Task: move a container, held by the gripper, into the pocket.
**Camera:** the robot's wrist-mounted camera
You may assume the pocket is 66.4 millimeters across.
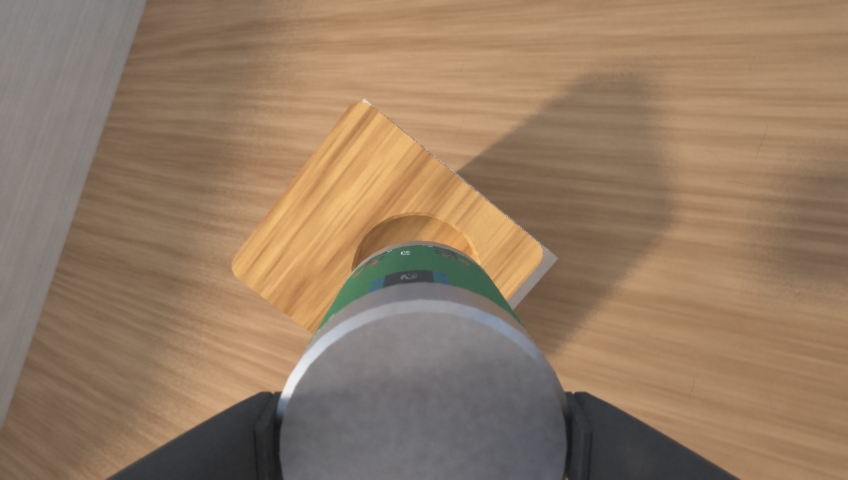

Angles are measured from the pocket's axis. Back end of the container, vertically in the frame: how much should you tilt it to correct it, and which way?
3°, down

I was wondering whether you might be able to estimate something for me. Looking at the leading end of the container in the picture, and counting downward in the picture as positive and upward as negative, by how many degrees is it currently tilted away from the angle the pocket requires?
+3°

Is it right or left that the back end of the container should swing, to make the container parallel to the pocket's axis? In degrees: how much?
1 degree left

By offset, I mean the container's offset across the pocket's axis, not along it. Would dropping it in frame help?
Yes

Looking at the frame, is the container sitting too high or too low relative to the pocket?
Too high

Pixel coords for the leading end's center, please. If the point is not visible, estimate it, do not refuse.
(419, 323)

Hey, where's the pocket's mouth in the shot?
(416, 276)

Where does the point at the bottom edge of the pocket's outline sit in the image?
(416, 334)

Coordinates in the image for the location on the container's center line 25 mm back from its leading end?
(419, 345)

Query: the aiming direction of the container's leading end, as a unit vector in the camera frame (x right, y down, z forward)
[-0.02, -0.14, 0.99]

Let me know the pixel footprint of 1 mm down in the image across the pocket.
1.8

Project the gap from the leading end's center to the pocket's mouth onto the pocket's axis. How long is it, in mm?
Hard to tell when looking along the axis: about 57 to 87 mm. A side view would help.

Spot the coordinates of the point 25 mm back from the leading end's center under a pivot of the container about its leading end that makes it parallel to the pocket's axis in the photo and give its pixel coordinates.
(418, 348)

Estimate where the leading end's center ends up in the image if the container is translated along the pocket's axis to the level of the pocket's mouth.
(419, 270)

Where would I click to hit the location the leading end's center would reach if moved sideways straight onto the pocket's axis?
(414, 331)
